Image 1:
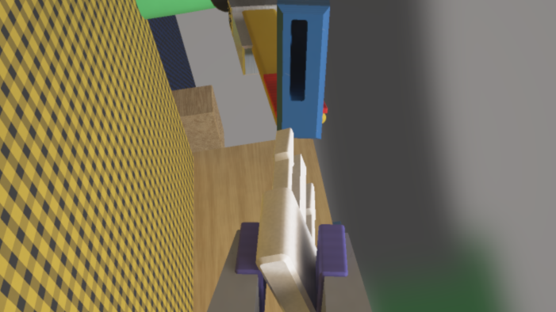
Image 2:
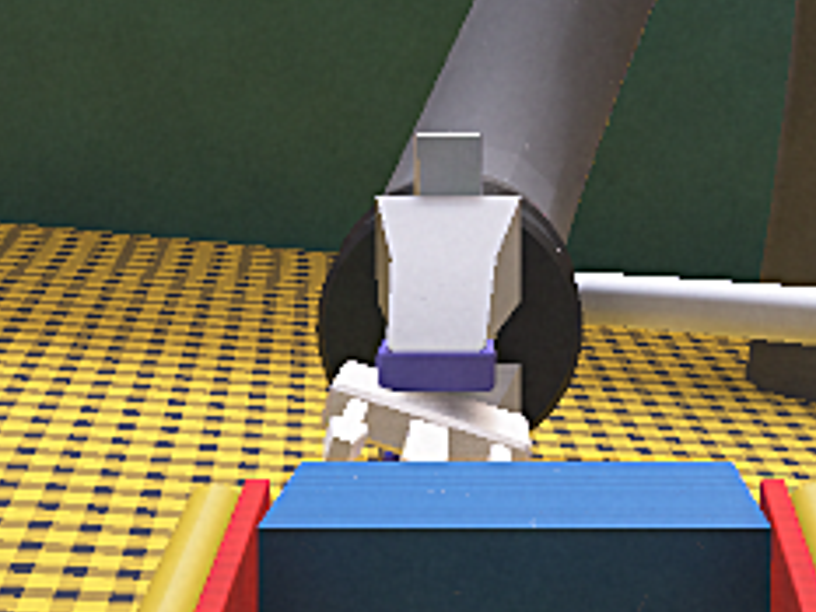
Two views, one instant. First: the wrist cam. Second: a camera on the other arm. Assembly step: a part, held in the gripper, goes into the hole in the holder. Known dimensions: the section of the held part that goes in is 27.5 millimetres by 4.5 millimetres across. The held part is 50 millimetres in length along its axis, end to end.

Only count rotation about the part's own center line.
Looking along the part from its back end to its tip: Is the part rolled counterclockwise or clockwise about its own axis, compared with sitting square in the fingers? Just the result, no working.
Counterclockwise
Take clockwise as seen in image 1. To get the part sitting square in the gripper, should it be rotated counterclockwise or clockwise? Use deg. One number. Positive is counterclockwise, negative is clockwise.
-18
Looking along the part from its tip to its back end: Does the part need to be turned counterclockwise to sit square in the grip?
Yes
